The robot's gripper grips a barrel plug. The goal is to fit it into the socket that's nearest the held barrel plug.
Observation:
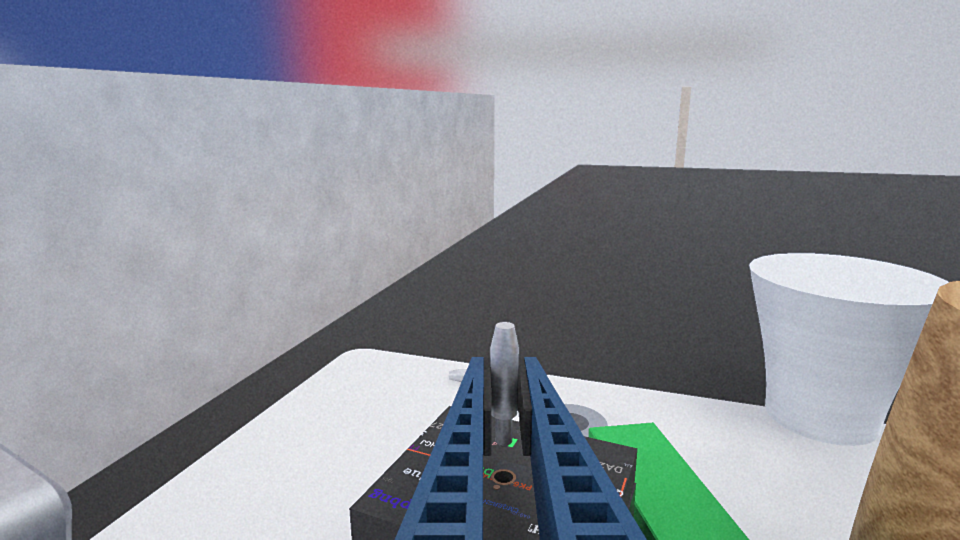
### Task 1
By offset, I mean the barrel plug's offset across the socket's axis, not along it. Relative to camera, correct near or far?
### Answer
Near
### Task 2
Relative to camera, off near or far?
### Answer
Far
